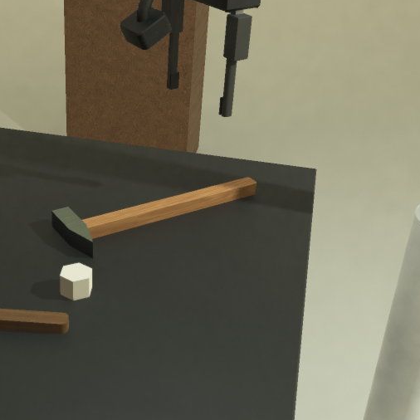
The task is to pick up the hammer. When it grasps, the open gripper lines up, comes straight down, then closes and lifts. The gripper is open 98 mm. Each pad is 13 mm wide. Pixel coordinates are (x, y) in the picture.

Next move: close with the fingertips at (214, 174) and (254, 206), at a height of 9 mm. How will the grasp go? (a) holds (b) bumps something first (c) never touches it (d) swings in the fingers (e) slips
d
